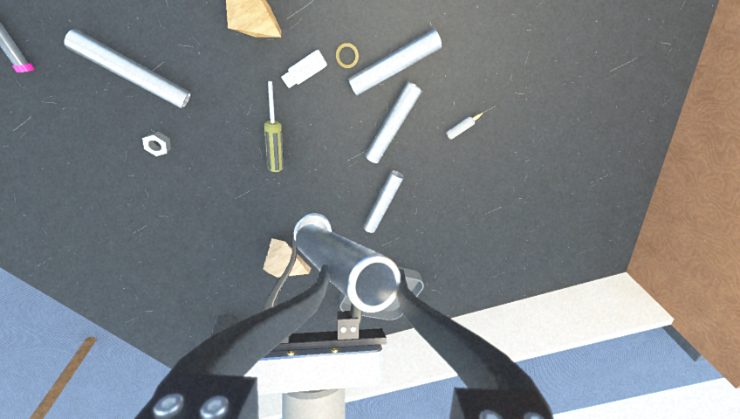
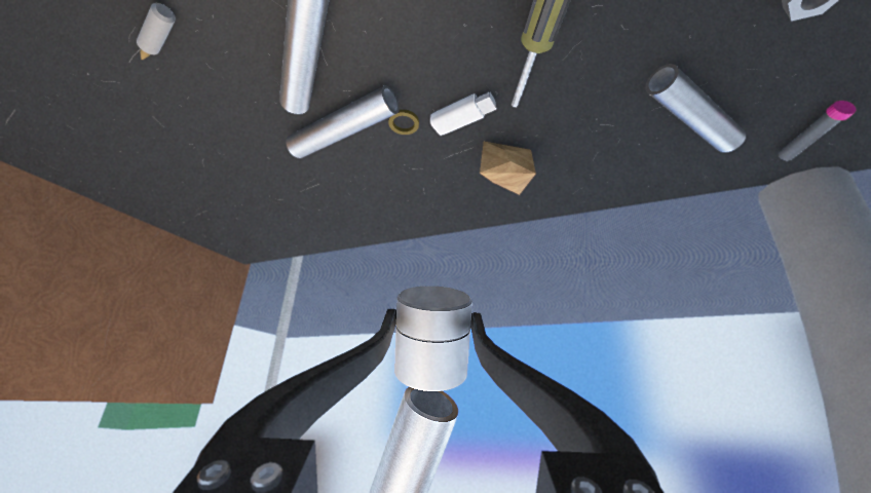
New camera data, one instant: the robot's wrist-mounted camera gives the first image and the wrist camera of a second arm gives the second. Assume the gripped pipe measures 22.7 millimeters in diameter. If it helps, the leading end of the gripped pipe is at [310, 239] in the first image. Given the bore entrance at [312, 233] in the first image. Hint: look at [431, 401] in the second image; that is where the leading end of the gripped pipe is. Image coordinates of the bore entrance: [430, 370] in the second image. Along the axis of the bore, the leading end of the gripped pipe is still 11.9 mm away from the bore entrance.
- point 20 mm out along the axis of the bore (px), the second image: [428, 416]
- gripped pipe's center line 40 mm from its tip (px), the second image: [400, 486]
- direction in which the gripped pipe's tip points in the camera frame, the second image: [0.32, -0.94, -0.14]
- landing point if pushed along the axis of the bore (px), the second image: [432, 373]
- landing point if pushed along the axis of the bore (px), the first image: [311, 237]

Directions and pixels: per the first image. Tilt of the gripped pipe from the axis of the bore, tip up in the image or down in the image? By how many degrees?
up, 1°

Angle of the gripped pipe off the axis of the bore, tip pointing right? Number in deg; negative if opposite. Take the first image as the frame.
-16

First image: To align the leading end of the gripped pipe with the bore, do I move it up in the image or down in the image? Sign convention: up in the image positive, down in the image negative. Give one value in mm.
+3

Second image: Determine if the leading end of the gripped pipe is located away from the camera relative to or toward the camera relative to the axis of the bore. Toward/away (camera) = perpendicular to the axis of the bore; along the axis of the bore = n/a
toward

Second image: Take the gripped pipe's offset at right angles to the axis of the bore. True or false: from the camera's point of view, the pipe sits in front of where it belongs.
True
